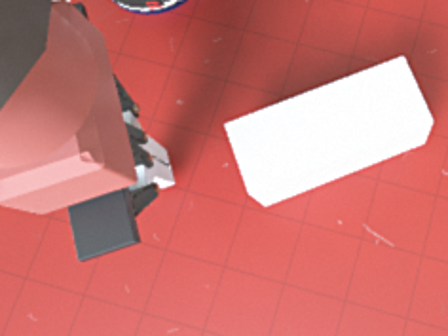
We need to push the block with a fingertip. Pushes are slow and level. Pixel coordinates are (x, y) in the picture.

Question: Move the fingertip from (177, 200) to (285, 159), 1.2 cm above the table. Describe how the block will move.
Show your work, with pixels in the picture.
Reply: In the picture, it goes mostly right.
The center of mass is at (331, 134). Projected to the push's height, it's at (332, 139).
The push's line passes through the center of mass.
Pushing right, through the center of mass, slides it with almost no turn.
Answer: It slides along with almost no turn.
